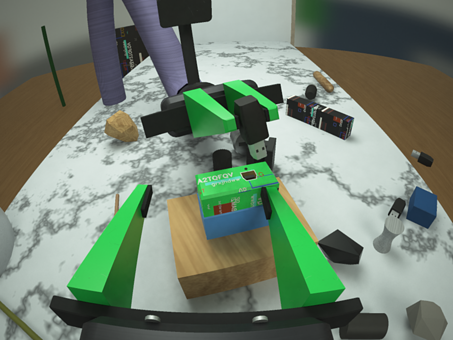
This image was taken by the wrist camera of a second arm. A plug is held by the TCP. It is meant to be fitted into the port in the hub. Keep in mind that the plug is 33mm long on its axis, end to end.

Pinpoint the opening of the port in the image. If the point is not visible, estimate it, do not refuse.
x=249, y=175
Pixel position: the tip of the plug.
x=259, y=155
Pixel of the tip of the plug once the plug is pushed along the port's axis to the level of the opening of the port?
x=258, y=180
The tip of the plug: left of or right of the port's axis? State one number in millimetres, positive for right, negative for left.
5.5
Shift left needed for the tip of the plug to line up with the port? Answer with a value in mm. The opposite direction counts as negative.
5.5
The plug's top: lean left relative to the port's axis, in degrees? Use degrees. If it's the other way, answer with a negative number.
13
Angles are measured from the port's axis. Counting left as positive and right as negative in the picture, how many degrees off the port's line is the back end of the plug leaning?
13°
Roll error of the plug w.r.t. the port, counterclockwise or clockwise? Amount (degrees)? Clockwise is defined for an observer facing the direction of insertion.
Unclear from this view: somewhere between 6° clockwise and 22° counterclockwise. A closer look or another angle would help.
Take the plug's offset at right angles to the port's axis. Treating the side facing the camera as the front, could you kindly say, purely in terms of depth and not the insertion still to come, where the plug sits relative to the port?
In front of it
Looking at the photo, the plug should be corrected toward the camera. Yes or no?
No
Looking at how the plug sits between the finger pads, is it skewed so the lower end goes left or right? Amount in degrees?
Right, 8°
